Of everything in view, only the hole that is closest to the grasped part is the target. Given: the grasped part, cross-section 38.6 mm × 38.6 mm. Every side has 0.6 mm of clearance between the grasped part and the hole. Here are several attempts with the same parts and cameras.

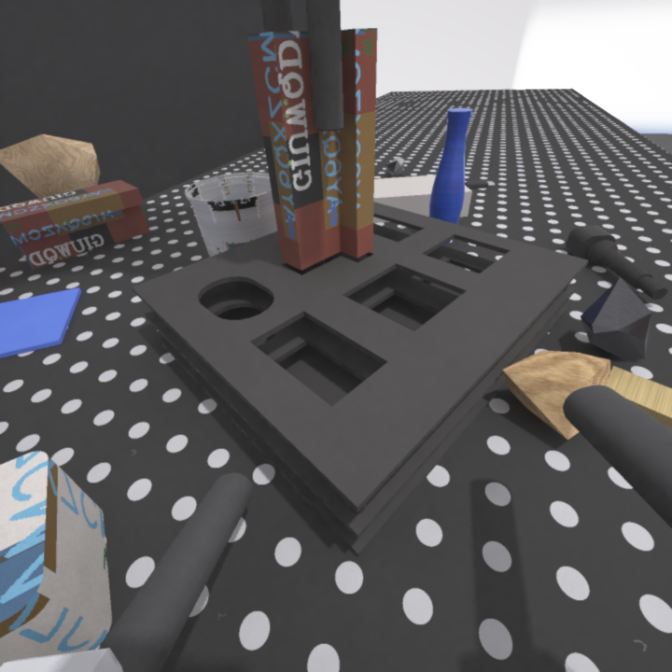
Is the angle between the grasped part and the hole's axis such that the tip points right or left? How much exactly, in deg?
0 degrees
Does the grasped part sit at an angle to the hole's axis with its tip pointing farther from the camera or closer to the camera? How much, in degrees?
0 degrees
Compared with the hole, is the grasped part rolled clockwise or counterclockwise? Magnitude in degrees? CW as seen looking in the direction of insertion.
0 degrees
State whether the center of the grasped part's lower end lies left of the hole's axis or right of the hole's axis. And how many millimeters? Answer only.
0 mm
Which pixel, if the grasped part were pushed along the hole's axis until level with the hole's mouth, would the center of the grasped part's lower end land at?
(320, 256)
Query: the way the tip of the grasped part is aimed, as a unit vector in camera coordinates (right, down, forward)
[0.05, 0.78, 0.62]
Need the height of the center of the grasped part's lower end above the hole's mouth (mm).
2 mm

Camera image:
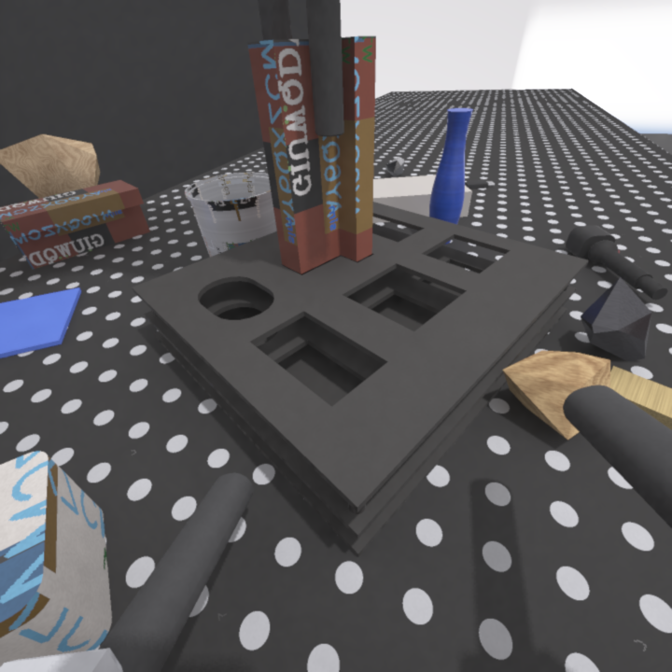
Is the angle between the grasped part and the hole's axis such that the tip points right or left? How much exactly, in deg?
0 degrees
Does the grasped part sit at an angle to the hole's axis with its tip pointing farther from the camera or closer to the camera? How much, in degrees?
0 degrees
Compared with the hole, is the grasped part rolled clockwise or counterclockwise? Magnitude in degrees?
0 degrees
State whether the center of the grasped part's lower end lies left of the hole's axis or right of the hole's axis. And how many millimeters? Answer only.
0 mm
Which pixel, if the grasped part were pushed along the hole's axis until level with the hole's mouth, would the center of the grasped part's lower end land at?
(320, 255)
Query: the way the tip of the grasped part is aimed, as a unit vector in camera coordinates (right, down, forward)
[0.05, 0.79, 0.62]
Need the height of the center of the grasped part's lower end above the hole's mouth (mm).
0 mm

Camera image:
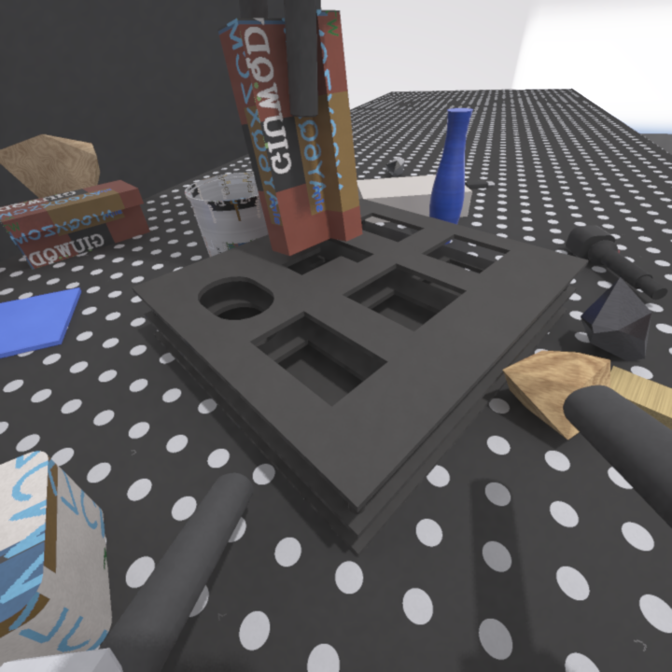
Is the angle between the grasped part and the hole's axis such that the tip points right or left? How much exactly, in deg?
right, 5 degrees
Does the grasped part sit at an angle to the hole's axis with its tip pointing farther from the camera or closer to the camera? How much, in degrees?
closer, 6 degrees
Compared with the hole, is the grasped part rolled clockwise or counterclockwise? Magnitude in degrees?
clockwise, 1 degree
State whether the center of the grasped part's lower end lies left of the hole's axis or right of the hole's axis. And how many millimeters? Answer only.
left, 5 mm
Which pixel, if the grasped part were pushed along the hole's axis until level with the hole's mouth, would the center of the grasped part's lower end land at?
(311, 252)
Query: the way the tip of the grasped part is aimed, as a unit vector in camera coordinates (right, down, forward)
[0.14, 0.83, 0.54]
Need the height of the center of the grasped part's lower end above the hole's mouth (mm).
7 mm

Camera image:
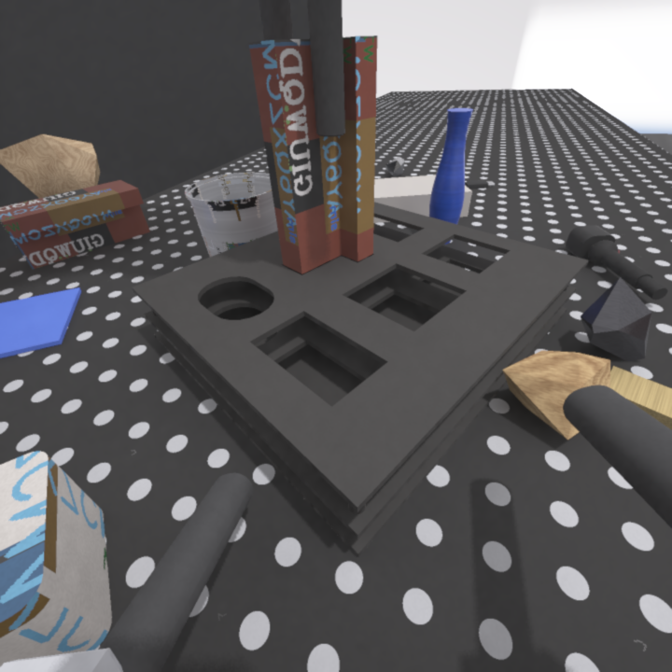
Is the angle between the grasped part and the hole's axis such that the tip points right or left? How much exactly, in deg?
0 degrees
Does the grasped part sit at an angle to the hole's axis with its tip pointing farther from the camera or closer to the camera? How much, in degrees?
0 degrees
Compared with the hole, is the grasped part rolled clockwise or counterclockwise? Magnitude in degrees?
0 degrees
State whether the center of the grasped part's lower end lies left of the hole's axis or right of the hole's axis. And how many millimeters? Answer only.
0 mm
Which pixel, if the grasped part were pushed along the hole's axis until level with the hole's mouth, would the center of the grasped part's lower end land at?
(321, 256)
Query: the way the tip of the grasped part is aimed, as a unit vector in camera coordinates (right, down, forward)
[0.05, 0.79, 0.62]
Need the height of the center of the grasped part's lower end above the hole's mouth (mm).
0 mm

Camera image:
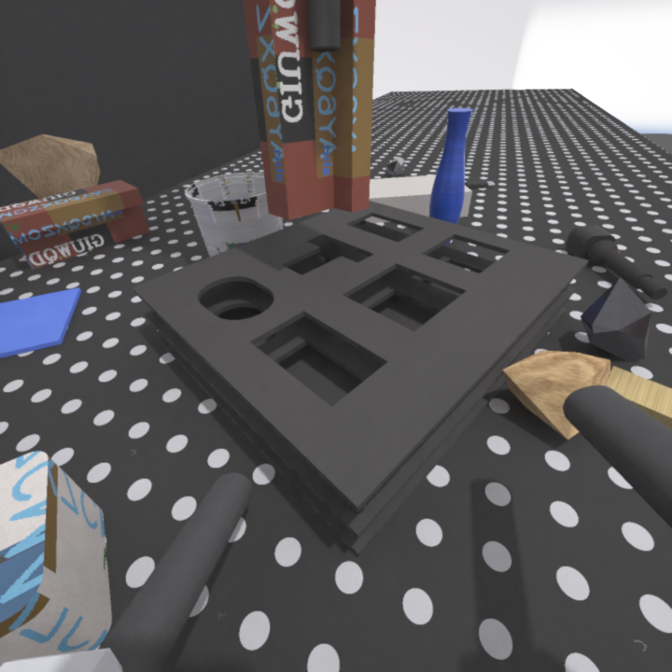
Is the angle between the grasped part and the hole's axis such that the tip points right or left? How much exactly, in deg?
left, 2 degrees
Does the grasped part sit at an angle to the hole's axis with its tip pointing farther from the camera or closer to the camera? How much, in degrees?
closer, 5 degrees
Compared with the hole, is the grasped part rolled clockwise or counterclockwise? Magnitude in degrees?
0 degrees
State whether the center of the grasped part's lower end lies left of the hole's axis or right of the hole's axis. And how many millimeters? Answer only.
left, 3 mm
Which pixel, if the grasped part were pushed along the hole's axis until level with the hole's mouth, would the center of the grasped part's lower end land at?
(315, 258)
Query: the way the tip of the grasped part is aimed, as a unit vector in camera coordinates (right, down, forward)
[0.02, 0.84, 0.55]
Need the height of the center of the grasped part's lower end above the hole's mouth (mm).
26 mm

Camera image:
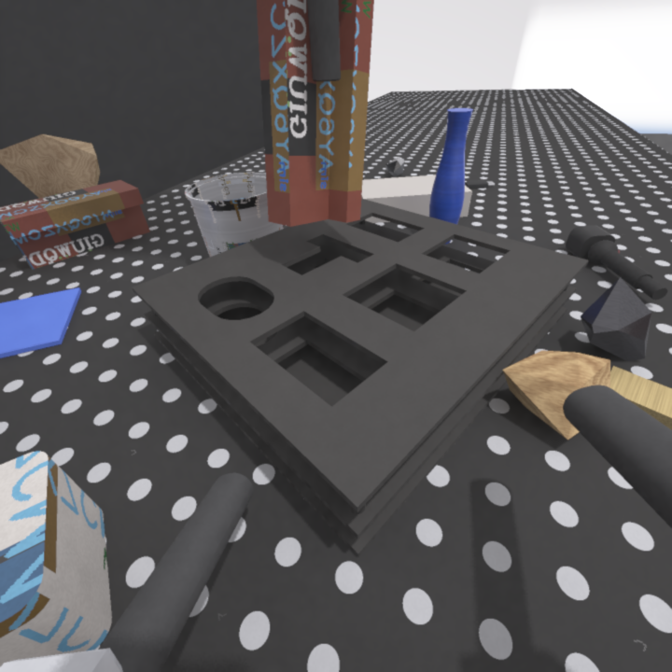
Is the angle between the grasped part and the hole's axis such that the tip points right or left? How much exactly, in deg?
left, 5 degrees
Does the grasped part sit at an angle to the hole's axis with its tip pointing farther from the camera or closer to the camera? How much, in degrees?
closer, 10 degrees
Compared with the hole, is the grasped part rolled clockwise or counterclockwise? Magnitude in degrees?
counterclockwise, 7 degrees
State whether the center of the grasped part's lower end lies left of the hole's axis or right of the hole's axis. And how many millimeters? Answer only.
left, 5 mm
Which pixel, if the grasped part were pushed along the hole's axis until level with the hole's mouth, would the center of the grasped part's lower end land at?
(310, 251)
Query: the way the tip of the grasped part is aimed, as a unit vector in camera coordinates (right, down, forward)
[-0.03, 0.88, 0.47]
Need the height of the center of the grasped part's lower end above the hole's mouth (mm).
18 mm

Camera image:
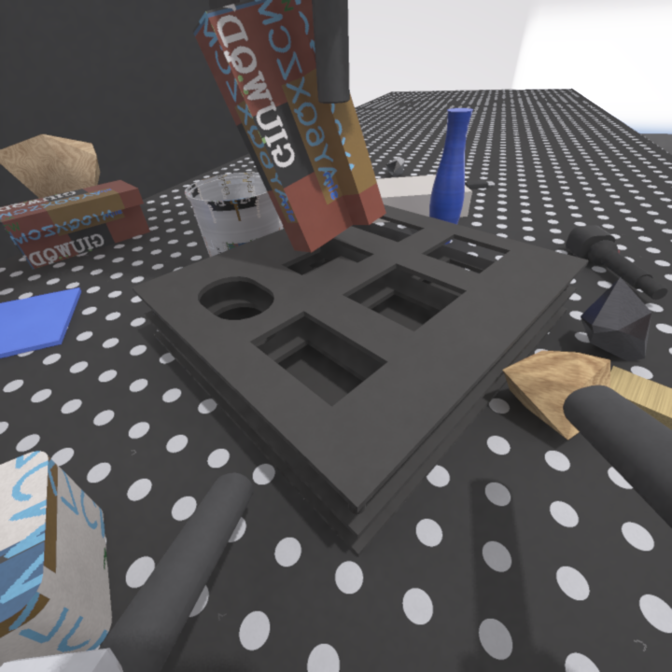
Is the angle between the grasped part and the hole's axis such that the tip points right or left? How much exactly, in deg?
right, 18 degrees
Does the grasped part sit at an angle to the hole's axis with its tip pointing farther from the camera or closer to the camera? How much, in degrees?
closer, 6 degrees
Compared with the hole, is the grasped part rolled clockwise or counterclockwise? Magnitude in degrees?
clockwise, 3 degrees
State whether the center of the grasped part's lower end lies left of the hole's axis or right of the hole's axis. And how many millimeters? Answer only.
right, 7 mm
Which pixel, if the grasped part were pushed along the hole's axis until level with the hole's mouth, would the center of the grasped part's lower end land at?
(333, 259)
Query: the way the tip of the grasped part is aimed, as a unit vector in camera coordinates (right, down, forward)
[0.36, 0.78, 0.51]
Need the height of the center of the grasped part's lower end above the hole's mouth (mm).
15 mm
